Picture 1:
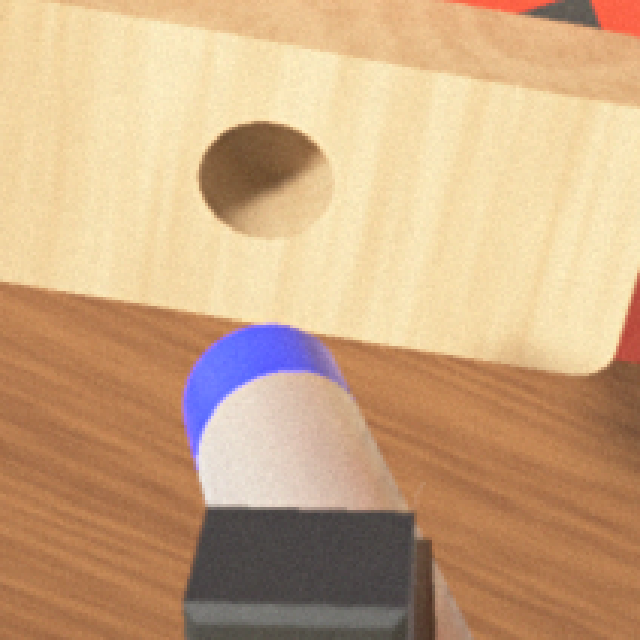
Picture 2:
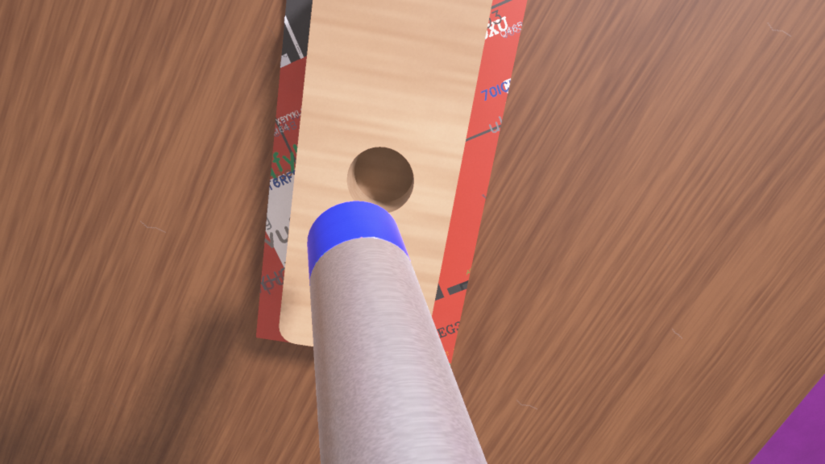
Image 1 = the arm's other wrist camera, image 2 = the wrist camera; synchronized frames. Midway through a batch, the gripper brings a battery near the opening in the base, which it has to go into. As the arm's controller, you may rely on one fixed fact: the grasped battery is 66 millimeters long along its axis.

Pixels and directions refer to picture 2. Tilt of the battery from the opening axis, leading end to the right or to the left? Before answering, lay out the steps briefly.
Leading end at x=353, y=240
30 mm back along its center line: x=377, y=350
If it were straight, that would be at x=327, y=299
The difference has a component of 46.5 px to the right
At about 7.04 px/mm, that's 46.5 / 7.04 = 6.6 mm
Its tail end leans asin(6.6 / 30) = 13° that way, so its leading end points to the left
=> left

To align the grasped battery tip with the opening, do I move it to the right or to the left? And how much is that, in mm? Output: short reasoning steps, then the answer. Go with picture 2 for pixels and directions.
Leading end at x=353, y=240, opening at x=380, y=180
Gap along the axis ≈ 43.3 mm
Pushed straight in, it lands at x=371, y=200
Its miss has a component of 8.9 px to the left
Scale that way ≈ 3.47 px/mm
Offset = 8.9 / 3.47 = 2.6 mm
=> right, 2.6 mm

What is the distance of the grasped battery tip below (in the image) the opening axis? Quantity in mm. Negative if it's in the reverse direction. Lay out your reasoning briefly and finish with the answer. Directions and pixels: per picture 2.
Leading end at x=353, y=240, opening at x=380, y=180
Gap along the axis ≈ 43.3 mm
Pushed straight in, it lands at x=371, y=200
Its miss has a component of 19.4 px toward the bottom of the picture
Scale that way ≈ 3.44 px/mm
Offset = 19.4 / 3.44 = 5.6 mm
=> +5.6

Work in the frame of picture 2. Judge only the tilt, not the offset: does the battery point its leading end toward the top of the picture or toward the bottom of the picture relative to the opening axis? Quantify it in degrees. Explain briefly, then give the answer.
Leading end at x=353, y=240
30 mm back along its center line: x=377, y=350
If it were straight, that would be at x=327, y=299
The difference has a component of 57.8 px toward the bottom of the picture
At about 6.46 px/mm, that's 57.8 / 6.46 = 8.9 mm
Its tail end leans asin(8.9 / 30) = 17° that way, so its leading end points toward the top of the picture
=> up, 17 deg

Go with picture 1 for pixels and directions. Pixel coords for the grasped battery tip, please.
x=263, y=396

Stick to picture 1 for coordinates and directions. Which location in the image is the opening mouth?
x=266, y=181

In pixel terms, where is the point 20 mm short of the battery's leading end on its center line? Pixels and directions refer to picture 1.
x=294, y=480

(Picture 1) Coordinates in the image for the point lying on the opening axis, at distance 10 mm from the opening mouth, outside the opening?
x=256, y=219

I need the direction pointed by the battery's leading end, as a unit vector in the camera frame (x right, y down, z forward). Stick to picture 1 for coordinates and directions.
[-0.31, -0.20, 0.93]

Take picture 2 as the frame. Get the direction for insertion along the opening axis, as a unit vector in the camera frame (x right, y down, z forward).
[0.00, -0.25, 0.97]

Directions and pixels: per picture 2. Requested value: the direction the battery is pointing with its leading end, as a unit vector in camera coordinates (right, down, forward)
[-0.22, -0.52, 0.82]

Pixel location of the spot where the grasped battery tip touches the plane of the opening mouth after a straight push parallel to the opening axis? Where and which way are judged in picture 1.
x=306, y=198
